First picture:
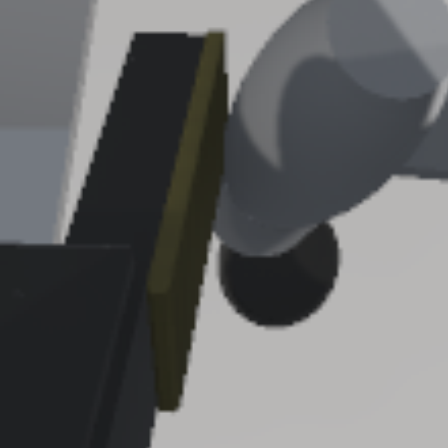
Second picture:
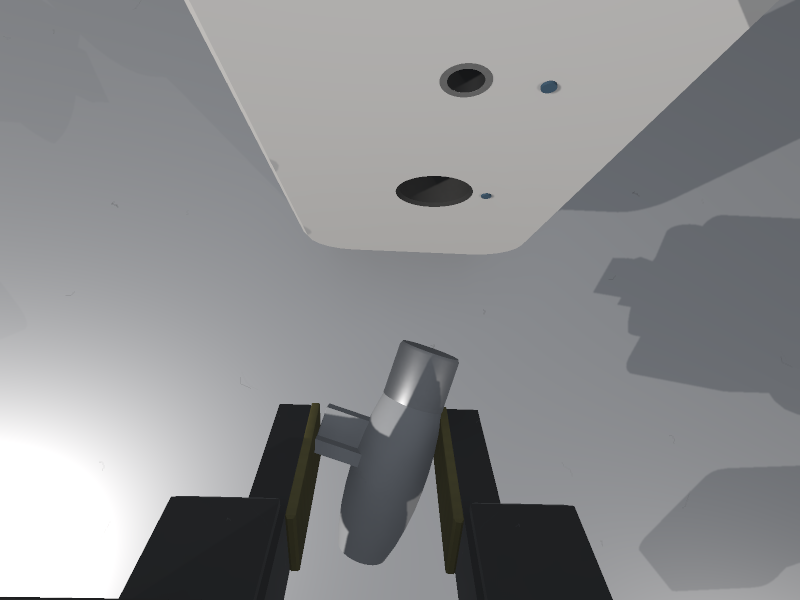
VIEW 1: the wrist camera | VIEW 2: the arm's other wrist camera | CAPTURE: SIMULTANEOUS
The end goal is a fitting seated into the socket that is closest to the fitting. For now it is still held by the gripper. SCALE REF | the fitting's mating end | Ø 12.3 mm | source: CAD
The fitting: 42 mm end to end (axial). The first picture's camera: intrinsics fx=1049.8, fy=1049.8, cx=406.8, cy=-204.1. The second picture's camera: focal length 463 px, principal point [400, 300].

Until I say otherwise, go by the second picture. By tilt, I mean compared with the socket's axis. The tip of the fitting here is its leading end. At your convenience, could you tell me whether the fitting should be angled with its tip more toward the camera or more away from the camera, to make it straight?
Away
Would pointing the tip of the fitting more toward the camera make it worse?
Yes
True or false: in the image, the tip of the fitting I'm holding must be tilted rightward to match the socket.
False
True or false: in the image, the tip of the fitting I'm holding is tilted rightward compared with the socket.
True
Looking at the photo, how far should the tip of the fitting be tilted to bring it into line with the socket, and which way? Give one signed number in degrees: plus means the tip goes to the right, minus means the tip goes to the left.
-18°
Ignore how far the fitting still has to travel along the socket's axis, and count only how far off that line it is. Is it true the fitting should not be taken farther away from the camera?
Yes
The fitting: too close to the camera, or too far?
Too far
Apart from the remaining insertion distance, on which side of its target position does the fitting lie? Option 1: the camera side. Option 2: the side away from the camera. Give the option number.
2
